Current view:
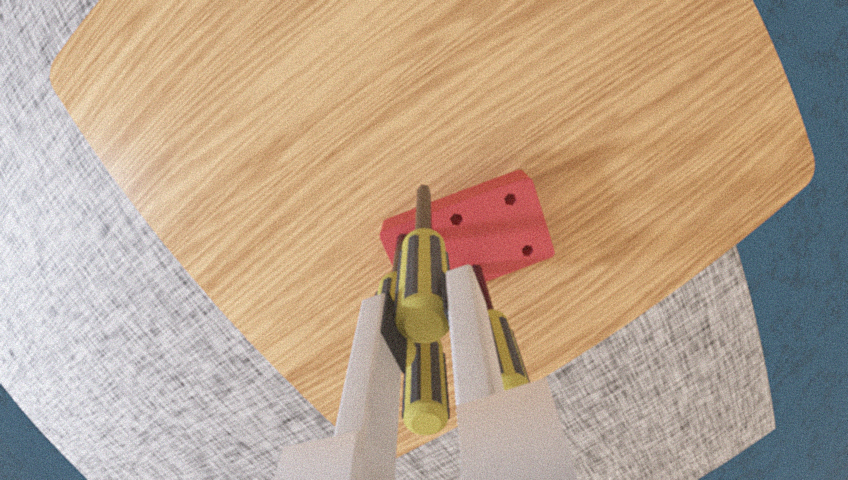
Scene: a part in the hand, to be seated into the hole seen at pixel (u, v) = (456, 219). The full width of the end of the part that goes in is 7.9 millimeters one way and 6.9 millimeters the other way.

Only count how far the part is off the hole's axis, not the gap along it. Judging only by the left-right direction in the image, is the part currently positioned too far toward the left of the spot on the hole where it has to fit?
Yes

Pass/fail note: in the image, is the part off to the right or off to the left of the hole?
Off to the left

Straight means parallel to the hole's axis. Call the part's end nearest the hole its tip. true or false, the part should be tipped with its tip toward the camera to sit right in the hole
false

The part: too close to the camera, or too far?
Too close

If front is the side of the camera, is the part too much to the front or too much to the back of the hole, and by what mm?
Too much to the front, 22.2 mm.
